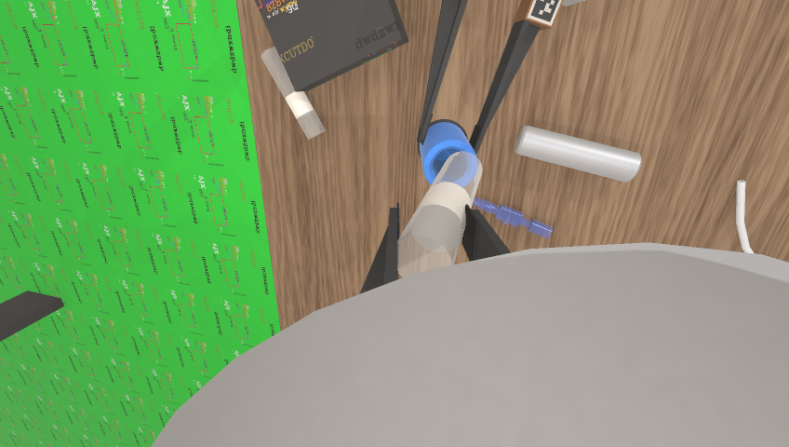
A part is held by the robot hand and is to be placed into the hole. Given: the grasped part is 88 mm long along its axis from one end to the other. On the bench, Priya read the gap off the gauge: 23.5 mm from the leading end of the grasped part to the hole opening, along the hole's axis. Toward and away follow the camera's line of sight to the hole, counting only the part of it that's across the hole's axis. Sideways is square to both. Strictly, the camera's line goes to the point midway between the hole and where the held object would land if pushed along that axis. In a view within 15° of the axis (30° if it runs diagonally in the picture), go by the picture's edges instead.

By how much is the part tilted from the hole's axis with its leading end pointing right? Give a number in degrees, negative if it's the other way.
+16

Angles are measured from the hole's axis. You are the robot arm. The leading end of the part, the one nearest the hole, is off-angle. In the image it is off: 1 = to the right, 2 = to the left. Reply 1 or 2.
1

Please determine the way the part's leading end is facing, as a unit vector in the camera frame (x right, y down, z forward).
[0.32, -0.46, 0.83]

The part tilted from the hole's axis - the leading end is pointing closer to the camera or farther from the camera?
farther

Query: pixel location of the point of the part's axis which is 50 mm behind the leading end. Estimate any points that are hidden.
(444, 210)

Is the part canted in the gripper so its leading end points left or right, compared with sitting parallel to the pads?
right

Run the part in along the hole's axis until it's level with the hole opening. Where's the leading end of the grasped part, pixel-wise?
(456, 154)

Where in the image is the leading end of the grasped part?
(463, 169)

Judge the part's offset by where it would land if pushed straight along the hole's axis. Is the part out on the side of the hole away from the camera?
No

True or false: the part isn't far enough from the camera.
True

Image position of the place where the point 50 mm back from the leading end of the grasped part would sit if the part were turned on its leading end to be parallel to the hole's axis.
(483, 215)

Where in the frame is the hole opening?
(450, 166)

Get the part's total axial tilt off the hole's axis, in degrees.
18°
